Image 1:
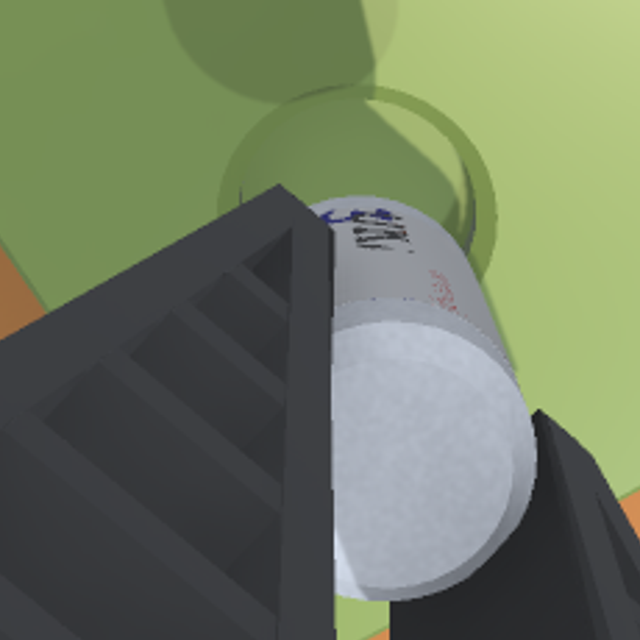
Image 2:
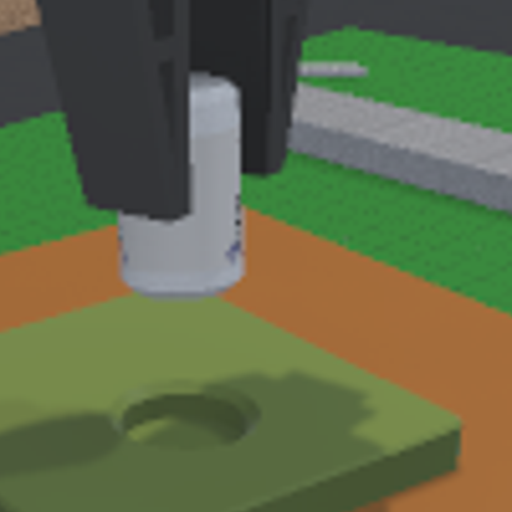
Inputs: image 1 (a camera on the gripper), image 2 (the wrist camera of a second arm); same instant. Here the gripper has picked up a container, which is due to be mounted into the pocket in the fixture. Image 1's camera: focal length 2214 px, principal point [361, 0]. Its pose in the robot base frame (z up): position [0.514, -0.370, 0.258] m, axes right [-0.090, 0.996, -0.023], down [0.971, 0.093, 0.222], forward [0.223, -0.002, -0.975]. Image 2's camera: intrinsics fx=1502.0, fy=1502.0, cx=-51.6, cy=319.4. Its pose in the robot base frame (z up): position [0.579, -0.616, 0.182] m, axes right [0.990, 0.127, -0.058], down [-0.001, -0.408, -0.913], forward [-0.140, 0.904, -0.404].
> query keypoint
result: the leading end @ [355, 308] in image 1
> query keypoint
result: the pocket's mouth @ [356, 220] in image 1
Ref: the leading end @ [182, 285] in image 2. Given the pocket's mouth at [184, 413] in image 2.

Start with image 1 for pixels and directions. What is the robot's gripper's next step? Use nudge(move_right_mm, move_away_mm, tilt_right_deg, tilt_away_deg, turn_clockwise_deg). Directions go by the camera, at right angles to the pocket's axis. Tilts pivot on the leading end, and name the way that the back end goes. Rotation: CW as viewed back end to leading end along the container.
nudge(-0.5, 0.5, -5, 2, 0)
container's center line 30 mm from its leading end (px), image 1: [384, 442]
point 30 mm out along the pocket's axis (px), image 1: [347, 333]
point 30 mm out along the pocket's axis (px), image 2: [185, 260]
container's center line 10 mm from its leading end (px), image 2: [180, 230]
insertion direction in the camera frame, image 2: [0.06, 0.91, 0.40]
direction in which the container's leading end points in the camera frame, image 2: [0.08, 0.95, 0.31]
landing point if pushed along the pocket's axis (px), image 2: [181, 411]
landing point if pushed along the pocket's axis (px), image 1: [361, 215]
